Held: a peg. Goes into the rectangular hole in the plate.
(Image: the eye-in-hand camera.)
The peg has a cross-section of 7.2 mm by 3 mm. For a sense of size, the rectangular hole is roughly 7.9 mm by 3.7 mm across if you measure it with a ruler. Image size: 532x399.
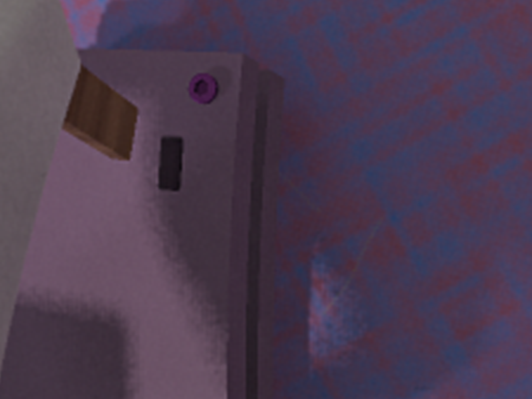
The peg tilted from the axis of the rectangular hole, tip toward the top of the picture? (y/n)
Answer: no
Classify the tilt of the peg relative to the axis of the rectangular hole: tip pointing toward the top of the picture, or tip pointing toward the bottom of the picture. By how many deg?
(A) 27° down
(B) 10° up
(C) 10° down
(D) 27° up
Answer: C
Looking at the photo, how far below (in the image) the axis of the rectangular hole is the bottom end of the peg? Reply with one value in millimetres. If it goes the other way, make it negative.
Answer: -2.4
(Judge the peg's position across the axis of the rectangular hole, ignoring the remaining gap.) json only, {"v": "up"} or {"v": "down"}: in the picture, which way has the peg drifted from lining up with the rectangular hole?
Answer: {"v": "up"}
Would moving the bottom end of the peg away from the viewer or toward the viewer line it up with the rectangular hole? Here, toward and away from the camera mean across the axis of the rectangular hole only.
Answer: toward
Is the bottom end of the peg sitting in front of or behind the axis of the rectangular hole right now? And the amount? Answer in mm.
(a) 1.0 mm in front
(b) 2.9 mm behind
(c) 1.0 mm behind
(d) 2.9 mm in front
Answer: c
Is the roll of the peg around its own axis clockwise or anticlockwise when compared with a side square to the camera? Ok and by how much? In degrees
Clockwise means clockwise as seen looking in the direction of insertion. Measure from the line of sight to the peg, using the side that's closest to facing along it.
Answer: anticlockwise, 25°
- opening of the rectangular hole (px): (170, 163)
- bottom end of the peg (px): (124, 133)
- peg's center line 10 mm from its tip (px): (88, 108)
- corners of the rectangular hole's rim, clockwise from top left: (161, 135), (183, 136), (180, 191), (157, 189)
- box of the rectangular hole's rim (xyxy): [157, 135, 183, 191]
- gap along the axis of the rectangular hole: 13.2 mm
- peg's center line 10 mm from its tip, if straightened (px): (86, 122)
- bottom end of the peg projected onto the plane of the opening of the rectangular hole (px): (168, 145)
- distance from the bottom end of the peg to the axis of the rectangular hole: 2.6 mm
